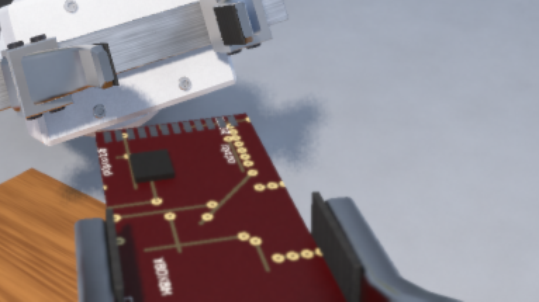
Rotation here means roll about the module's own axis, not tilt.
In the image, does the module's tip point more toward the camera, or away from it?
away
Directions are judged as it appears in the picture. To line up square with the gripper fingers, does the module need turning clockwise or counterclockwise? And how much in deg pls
clockwise, 2.6°
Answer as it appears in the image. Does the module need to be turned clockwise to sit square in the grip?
yes
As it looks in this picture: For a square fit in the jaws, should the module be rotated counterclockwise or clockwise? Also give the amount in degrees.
clockwise, 2.6°
